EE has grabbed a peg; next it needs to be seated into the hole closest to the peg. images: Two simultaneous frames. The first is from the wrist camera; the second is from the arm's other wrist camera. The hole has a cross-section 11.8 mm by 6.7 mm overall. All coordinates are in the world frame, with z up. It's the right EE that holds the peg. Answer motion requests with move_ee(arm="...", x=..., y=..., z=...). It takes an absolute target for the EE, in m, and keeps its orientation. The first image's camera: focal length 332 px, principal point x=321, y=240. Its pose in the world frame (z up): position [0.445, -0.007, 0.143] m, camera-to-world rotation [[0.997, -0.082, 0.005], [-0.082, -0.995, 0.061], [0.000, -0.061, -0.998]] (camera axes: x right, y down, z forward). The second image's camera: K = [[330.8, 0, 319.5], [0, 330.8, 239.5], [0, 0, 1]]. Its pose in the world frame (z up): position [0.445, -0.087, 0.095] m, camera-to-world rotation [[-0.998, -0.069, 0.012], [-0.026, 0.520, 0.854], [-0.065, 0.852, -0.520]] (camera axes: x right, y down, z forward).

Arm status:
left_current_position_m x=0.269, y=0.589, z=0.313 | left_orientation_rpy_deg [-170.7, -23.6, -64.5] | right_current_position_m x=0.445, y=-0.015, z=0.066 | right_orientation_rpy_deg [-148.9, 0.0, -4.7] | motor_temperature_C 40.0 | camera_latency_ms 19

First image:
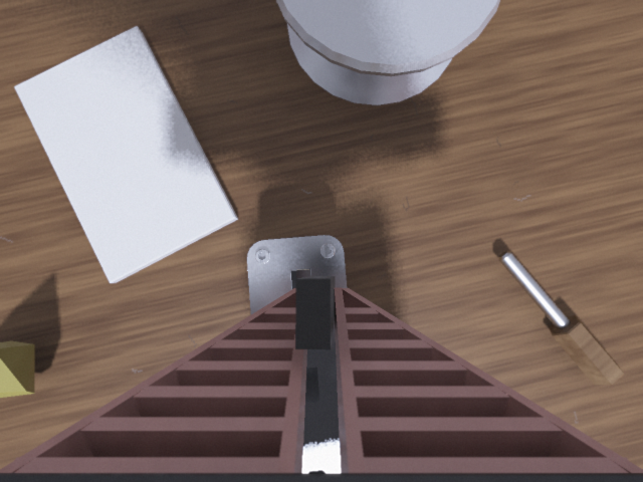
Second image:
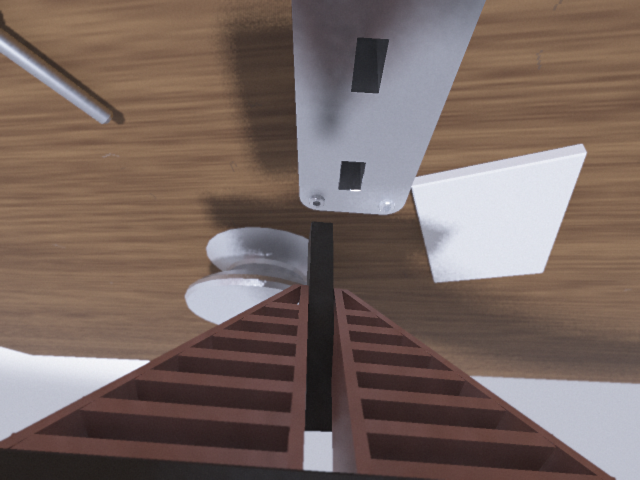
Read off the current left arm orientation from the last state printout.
[-170.7, -23.6, -64.5]
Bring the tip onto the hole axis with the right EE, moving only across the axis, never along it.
move_ee(arm="right", x=0.437, y=-0.014, z=0.066)
